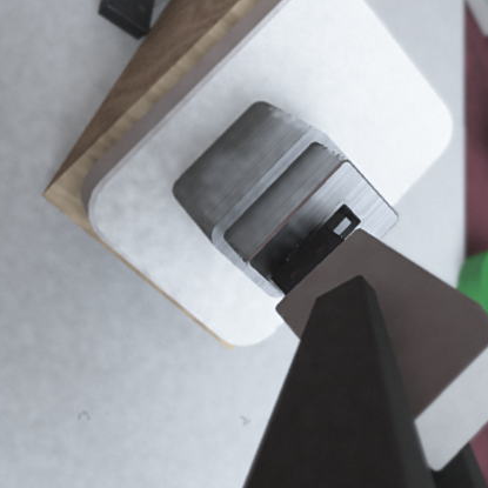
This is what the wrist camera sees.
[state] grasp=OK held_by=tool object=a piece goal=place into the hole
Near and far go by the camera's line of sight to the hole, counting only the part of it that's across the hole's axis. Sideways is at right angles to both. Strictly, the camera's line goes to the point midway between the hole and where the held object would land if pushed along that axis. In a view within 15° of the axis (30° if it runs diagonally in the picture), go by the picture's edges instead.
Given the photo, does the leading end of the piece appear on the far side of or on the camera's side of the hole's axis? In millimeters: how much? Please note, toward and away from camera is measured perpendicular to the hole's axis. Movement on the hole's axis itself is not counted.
camera's side, 0.5 mm
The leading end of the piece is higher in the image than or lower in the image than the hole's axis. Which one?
lower
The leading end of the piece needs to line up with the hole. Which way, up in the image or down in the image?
up
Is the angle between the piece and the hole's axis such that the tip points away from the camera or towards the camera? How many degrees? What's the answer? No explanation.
away, 6 degrees
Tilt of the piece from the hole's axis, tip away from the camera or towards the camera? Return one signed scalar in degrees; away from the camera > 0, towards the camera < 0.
+6
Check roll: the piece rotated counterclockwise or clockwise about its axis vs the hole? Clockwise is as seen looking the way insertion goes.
clockwise
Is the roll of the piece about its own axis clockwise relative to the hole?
yes
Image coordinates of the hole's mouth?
(326, 239)
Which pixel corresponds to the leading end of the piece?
(306, 260)
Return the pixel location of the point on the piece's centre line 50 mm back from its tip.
(459, 397)
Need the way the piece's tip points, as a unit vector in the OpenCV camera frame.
[-0.35, -0.18, 0.92]
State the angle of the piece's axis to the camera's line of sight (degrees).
24 degrees
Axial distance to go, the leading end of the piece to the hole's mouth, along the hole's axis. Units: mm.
0.4 mm
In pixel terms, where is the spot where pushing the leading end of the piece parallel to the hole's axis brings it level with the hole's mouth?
(305, 260)
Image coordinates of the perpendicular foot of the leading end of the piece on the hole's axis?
(327, 240)
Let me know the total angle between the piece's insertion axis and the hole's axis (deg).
6 degrees
